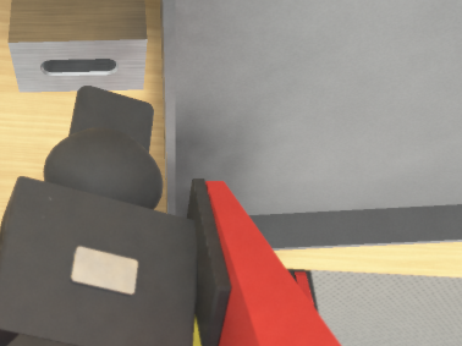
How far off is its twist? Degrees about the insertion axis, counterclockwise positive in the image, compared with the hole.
-18
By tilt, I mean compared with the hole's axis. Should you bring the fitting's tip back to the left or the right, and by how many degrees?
The left, 9°
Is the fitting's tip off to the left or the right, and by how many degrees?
The right, 9°
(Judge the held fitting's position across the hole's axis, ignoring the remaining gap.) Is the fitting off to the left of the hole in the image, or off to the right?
It's off to the right.
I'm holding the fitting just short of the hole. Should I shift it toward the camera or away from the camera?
I should shift it away from the camera.
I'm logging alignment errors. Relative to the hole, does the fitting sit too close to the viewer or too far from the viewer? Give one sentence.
It sits too close to the viewer.
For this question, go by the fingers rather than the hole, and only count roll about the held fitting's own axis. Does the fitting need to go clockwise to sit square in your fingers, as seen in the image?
No
